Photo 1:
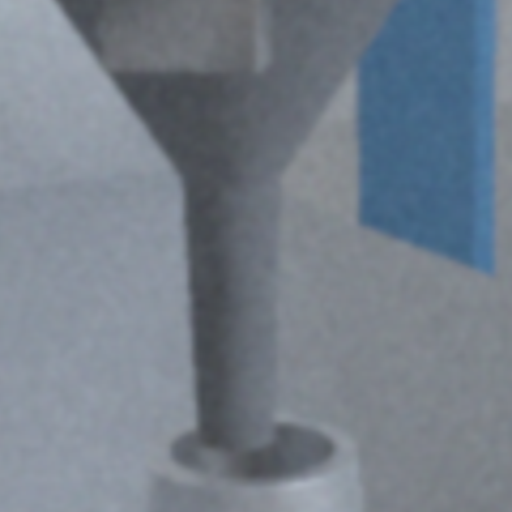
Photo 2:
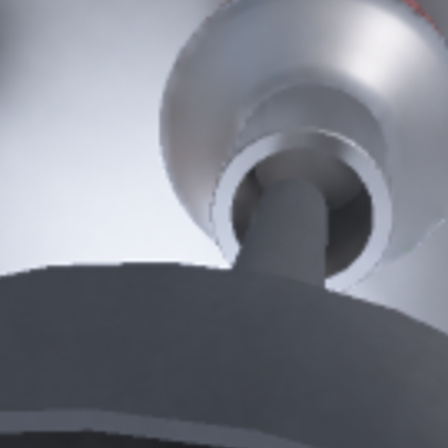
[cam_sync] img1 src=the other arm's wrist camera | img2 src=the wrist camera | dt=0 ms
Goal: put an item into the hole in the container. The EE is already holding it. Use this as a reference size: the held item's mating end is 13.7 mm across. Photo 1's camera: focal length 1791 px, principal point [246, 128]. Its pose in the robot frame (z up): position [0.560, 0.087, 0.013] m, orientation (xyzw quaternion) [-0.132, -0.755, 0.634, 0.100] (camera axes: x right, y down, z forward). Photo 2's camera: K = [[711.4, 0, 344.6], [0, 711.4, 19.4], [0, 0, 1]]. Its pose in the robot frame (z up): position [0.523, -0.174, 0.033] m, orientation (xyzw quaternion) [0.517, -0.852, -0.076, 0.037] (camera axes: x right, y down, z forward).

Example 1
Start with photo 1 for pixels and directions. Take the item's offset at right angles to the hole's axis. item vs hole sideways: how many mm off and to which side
2.2 mm, left

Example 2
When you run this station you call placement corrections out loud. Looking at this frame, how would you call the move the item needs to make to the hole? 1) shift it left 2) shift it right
2

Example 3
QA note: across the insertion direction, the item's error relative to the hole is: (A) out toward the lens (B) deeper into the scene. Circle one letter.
A

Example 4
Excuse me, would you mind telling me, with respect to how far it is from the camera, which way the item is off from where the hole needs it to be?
Too near the camera
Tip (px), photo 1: [236, 437]
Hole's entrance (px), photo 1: [252, 448]
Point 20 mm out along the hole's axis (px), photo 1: [249, 312]
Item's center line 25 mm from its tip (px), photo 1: [233, 266]
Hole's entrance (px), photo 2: [302, 216]
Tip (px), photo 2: [292, 210]
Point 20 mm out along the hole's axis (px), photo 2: [291, 280]
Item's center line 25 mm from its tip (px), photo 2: [274, 295]
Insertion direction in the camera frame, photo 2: [0.01, -0.17, 0.99]
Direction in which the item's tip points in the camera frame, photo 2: [0.02, -0.17, 0.99]
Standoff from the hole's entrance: 2.0 mm
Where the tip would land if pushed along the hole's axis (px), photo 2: [293, 204]
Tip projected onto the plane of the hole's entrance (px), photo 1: [236, 451]

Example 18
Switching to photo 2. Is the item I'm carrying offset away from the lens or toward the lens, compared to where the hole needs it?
It's offset toward the lens.
